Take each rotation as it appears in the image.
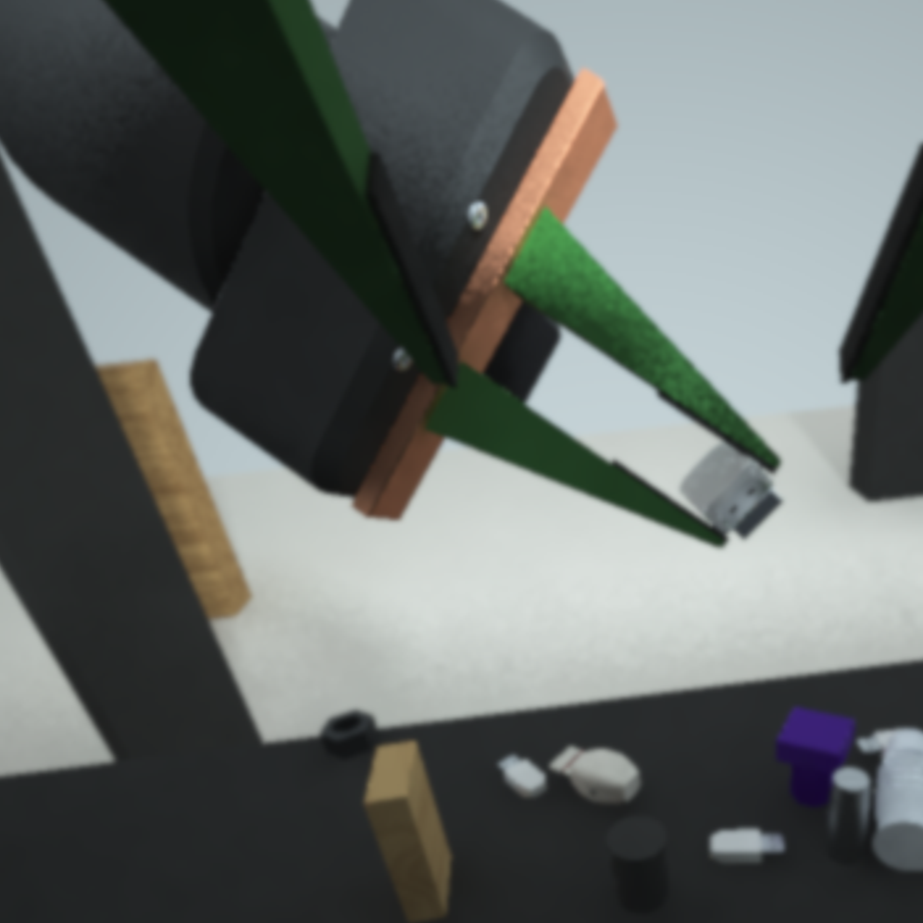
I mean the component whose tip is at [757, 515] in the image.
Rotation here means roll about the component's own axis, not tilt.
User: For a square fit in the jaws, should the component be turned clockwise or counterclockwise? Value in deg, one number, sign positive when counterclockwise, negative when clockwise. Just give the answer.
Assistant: 9.3

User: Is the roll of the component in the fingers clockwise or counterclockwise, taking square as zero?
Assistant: clockwise
